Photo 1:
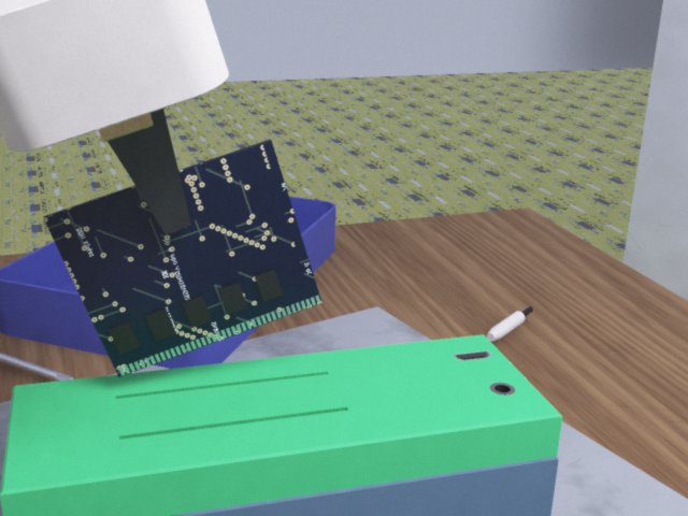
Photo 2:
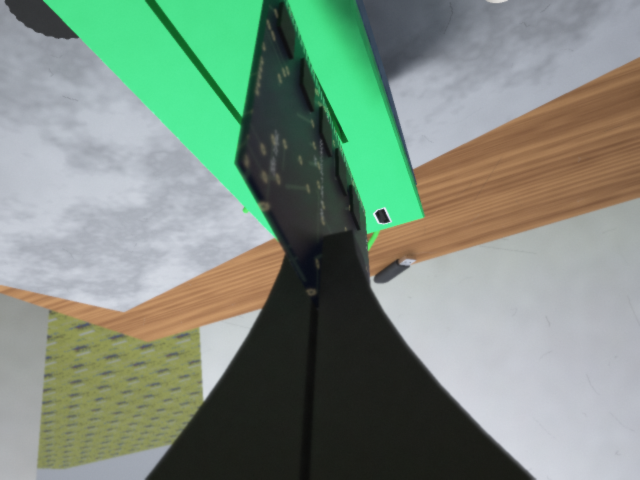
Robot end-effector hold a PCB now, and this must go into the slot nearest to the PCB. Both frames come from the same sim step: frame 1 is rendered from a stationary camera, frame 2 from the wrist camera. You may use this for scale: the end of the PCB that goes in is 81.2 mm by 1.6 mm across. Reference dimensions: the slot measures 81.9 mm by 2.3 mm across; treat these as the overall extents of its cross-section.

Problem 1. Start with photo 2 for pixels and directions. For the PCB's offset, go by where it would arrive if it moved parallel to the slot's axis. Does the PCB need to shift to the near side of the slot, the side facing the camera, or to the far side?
far
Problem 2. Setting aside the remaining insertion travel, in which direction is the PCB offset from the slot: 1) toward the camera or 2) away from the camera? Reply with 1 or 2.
1
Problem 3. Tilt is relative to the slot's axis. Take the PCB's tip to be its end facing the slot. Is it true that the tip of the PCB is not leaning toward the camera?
Yes
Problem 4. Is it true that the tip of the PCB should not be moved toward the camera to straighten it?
No
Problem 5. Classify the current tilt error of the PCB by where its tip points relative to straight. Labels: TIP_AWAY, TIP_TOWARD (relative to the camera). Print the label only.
TIP_AWAY
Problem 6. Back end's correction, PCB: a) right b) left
a
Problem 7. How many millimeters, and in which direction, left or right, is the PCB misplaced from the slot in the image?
2.5 mm, right
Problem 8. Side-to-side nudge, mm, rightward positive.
-2.5 mm
